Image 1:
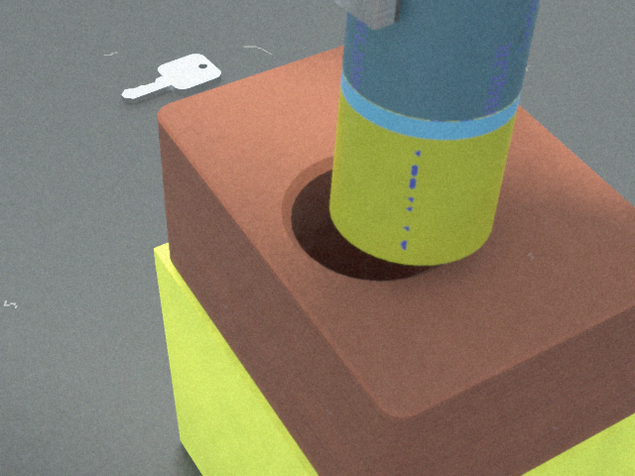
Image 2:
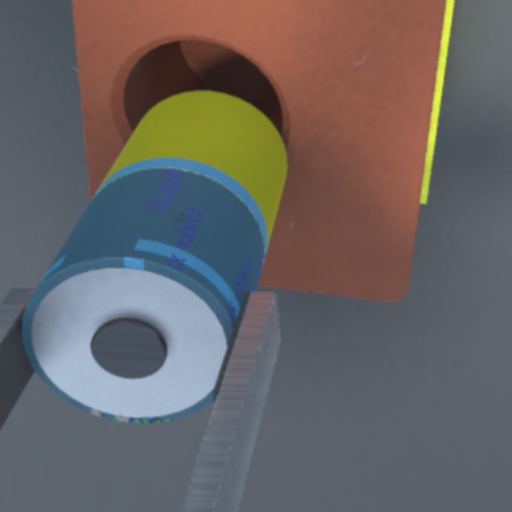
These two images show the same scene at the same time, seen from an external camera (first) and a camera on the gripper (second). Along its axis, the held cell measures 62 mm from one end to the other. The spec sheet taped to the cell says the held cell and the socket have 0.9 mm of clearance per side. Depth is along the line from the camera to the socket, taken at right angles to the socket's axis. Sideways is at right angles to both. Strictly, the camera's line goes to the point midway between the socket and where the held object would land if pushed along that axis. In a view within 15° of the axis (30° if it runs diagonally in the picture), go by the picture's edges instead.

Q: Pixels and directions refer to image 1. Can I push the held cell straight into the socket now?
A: No. Swing the held cell's tail end 6 degrees towards the camera, pivoting on its tip. Shift the held cell 7.3 mm left and 3.8 mm away from the camera. Then guide it straight in.
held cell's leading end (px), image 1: [410, 212]
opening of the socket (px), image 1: [374, 212]
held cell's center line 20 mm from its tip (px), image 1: [423, 130]
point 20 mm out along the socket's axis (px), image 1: [382, 138]
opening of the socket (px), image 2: [200, 117]
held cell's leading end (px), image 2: [210, 159]
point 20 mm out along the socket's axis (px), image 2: [171, 166]
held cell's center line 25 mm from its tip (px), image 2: [184, 221]
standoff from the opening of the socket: 4.7 mm
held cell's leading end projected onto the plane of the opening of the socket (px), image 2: [216, 148]
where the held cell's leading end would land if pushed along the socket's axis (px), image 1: [408, 228]
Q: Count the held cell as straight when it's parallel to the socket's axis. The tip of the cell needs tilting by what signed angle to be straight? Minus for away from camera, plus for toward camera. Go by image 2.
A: +5°
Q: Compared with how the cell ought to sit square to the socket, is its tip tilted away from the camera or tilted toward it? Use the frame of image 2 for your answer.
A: Away from the camera
